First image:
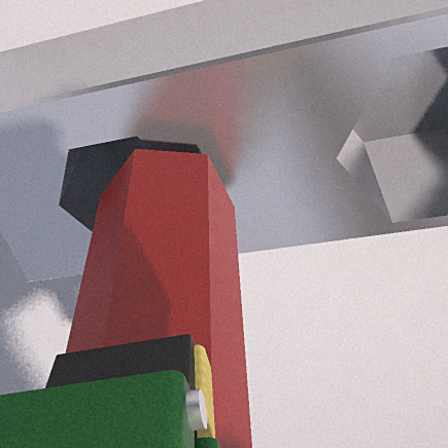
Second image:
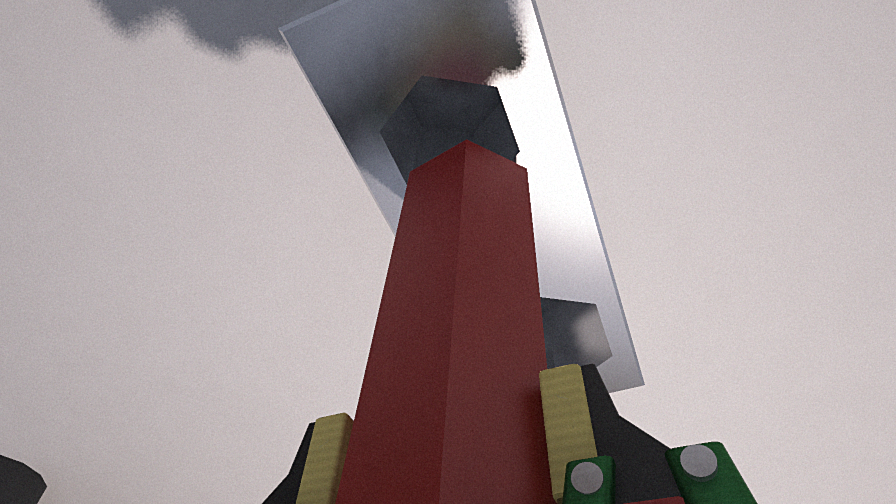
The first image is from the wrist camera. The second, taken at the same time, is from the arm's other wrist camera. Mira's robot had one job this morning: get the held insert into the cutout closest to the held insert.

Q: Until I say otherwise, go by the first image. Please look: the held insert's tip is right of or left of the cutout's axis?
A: Right

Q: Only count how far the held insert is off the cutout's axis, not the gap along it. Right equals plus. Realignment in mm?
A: -14.2 mm

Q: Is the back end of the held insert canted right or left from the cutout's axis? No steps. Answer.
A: Right

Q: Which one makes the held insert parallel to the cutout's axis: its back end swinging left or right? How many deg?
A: Left, 3°
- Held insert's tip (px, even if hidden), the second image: (469, 196)
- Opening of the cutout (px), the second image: (450, 141)

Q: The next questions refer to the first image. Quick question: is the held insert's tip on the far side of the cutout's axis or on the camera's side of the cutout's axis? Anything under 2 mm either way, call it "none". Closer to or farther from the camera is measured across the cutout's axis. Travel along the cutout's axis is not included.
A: Camera's side

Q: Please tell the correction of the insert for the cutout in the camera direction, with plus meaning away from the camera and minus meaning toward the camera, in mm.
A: +7.3 mm
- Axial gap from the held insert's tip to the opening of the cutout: 7.2 mm
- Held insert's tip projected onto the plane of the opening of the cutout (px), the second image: (469, 184)

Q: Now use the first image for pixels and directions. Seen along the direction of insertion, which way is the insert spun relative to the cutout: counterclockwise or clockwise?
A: It's spun clockwise.

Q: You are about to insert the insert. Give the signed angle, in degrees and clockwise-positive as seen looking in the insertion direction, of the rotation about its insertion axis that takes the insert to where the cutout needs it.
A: -18°
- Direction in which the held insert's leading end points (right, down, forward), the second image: [0.06, -0.64, 0.77]
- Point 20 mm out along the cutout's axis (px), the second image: (448, 173)
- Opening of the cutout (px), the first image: (121, 194)
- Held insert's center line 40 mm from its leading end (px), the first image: (160, 296)
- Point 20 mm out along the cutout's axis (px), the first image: (110, 233)
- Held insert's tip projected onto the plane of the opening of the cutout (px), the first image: (169, 186)

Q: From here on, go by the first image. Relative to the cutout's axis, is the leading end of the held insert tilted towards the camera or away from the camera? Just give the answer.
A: Towards

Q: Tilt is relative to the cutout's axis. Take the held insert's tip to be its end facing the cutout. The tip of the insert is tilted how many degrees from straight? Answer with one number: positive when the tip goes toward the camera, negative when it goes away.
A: +2°
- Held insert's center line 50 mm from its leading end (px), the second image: (463, 313)
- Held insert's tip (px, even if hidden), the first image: (167, 199)

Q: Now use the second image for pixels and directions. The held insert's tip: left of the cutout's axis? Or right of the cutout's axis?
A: Right

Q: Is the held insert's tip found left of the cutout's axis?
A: No
